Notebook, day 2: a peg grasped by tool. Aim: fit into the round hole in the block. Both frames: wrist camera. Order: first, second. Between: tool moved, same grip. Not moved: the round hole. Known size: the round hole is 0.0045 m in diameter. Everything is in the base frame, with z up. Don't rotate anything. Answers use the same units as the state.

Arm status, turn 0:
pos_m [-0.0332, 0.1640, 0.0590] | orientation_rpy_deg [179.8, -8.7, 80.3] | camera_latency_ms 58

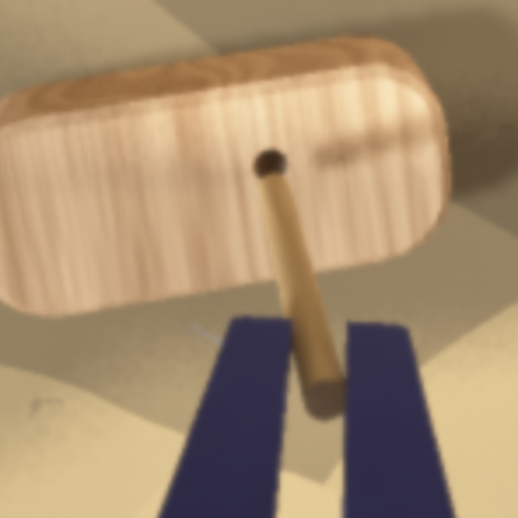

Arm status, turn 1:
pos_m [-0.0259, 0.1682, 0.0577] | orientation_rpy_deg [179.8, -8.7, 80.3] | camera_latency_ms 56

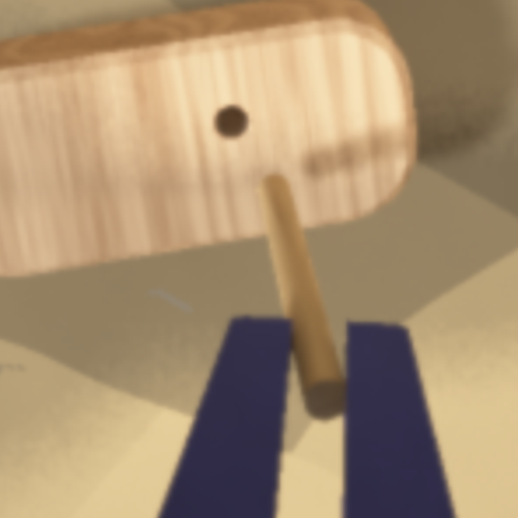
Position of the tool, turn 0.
[-0.0332, 0.1640, 0.0590]

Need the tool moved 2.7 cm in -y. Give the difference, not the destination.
[0.0000, -0.0270, 0.0000]
